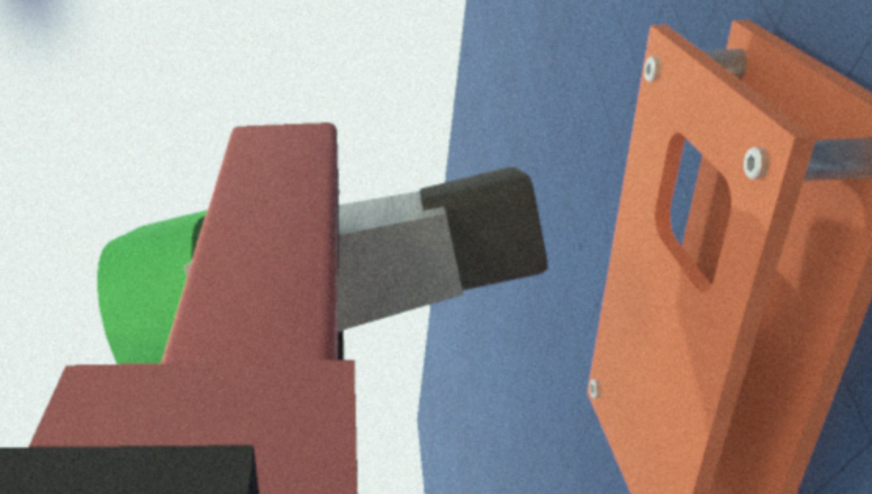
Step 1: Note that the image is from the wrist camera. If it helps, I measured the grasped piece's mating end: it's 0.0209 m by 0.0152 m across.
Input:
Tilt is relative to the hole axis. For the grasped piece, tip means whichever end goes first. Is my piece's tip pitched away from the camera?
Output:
No.
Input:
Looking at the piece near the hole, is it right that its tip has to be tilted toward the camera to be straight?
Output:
No
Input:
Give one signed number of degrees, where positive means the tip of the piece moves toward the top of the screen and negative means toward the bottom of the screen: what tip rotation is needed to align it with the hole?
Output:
-10.6
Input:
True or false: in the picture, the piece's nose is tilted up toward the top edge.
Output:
True
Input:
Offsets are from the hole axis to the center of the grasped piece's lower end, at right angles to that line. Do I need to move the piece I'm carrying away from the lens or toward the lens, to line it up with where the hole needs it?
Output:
I need to move it toward the lens.
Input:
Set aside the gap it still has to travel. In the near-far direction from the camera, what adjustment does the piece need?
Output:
Move it nearer the camera.
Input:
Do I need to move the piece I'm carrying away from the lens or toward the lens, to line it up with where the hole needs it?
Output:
I need to move it toward the lens.
